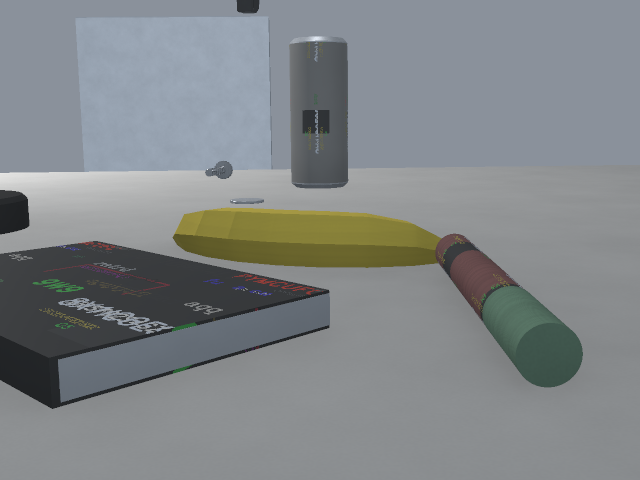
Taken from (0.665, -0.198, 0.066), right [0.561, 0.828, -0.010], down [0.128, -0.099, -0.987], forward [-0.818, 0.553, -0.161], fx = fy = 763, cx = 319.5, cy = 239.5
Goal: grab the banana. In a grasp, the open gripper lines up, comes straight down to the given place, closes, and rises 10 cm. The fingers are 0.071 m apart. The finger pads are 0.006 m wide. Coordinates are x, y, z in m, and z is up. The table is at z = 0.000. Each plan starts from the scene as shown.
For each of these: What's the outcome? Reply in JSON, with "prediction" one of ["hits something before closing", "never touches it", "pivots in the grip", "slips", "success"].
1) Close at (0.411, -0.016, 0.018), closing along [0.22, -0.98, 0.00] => {"prediction": "hits something before closing"}
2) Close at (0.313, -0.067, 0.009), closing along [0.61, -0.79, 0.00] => {"prediction": "hits something before closing"}
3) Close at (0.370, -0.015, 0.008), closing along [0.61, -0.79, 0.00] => {"prediction": "success"}
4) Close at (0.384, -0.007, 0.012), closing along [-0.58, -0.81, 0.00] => {"prediction": "hits something before closing"}
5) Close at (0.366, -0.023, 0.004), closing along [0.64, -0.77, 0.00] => {"prediction": "success"}
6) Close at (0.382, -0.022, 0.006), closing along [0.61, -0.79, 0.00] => {"prediction": "success"}
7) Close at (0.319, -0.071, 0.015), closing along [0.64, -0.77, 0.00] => {"prediction": "never touches it"}
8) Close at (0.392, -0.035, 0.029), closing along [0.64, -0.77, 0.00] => {"prediction": "never touches it"}
